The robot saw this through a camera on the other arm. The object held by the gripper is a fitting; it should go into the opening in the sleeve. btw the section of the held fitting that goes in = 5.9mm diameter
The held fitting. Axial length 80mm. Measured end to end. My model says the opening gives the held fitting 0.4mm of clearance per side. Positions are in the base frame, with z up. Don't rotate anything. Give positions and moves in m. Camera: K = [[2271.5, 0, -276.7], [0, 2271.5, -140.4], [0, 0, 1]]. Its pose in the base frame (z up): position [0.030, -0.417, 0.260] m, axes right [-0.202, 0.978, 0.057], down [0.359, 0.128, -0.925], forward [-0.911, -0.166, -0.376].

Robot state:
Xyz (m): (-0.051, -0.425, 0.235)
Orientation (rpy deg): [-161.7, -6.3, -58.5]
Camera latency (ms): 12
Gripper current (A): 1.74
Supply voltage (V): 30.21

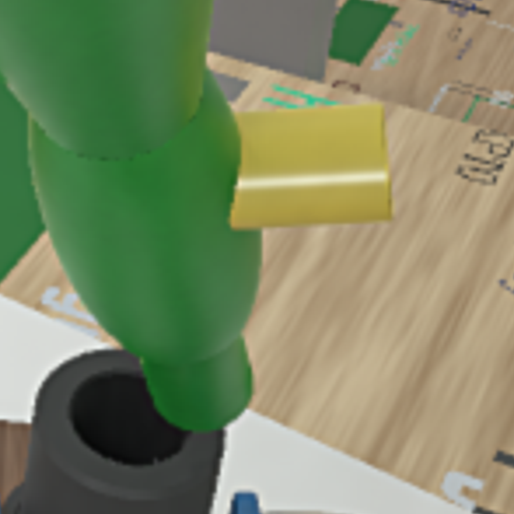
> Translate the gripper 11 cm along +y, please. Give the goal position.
(-0.051, -0.315, 0.235)

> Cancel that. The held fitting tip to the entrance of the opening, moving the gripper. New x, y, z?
(-0.051, -0.429, 0.232)
